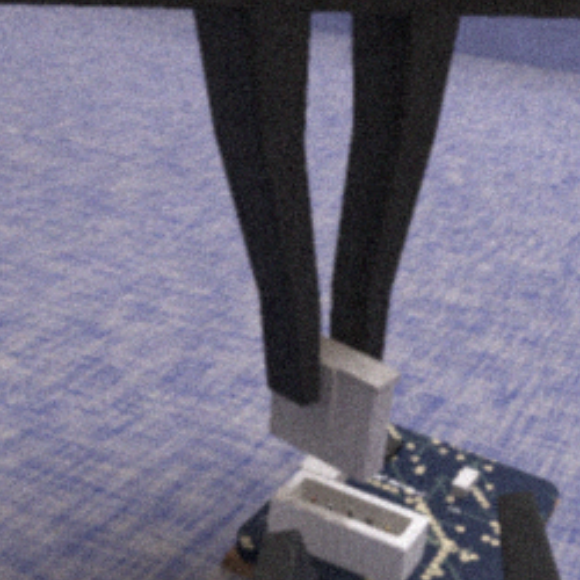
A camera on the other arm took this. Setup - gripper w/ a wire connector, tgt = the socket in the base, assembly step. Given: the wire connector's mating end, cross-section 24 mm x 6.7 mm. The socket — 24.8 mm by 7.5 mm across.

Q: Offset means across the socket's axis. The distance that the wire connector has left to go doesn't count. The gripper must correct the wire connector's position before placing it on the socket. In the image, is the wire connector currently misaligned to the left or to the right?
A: To the left

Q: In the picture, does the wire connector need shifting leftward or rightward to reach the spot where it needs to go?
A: It needs shifting rightward.

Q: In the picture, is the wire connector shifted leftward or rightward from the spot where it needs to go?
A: It's shifted leftward.

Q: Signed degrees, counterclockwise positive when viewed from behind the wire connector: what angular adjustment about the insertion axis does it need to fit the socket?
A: +10.4

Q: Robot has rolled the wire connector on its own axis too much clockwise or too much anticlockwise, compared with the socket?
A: clockwise

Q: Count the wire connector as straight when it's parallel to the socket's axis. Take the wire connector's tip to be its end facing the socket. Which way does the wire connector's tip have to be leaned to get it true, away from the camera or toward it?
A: Toward

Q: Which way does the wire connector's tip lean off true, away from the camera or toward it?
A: Away

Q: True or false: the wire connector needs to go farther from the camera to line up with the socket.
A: False

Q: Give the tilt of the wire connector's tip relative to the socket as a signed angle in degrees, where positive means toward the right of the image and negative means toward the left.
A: +1.8°

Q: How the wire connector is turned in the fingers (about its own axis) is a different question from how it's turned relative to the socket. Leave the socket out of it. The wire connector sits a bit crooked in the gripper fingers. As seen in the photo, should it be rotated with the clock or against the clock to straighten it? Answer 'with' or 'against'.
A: with

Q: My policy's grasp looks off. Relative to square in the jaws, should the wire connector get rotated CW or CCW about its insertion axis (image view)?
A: CW

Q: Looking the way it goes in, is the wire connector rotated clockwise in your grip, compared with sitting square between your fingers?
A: No
